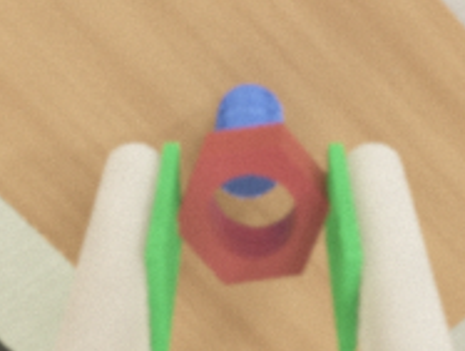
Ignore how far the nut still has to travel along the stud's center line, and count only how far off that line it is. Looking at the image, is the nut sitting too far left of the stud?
No

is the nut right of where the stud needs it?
yes

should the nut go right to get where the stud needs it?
no
